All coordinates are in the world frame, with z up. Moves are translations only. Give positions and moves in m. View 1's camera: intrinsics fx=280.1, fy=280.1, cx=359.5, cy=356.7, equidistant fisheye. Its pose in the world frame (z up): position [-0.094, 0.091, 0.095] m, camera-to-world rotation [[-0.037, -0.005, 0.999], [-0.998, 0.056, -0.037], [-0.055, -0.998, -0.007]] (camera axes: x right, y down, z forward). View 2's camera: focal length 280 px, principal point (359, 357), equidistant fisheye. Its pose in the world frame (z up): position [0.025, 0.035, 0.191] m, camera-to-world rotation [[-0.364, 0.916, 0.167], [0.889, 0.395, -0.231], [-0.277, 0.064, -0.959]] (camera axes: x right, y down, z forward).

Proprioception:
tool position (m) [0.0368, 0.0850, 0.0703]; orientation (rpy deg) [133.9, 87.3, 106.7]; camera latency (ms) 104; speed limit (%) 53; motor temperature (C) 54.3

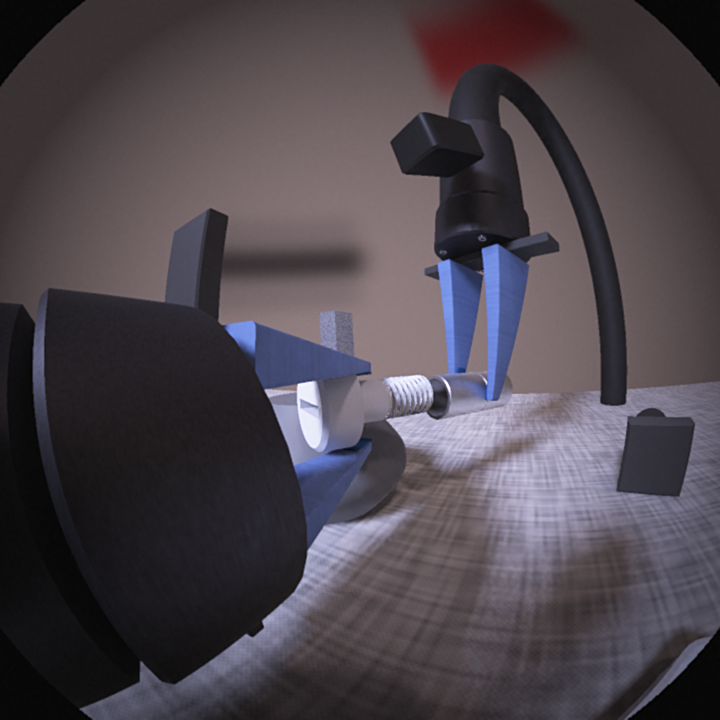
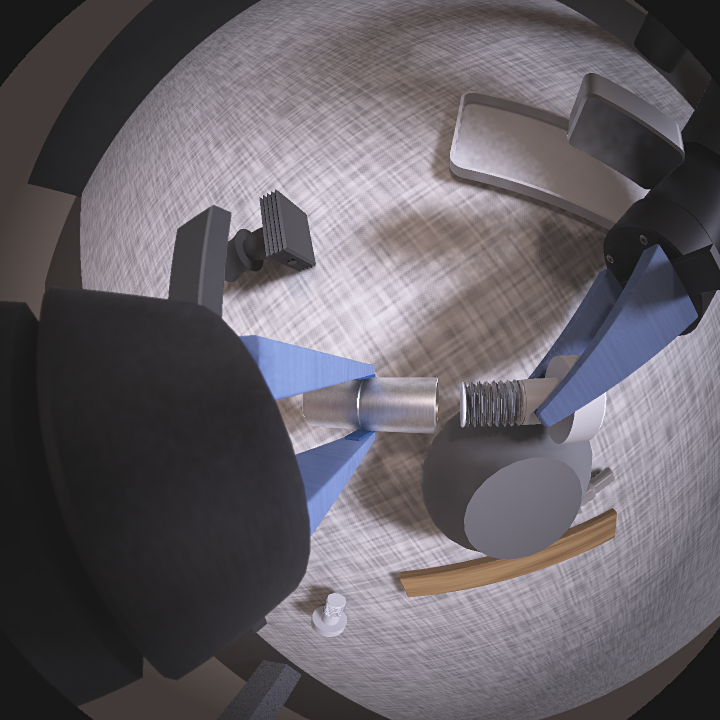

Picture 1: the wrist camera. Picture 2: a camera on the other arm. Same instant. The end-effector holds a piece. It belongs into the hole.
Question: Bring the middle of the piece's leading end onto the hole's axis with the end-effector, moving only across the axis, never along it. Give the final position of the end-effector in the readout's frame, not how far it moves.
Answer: [0.0377, 0.0856, 0.0674]
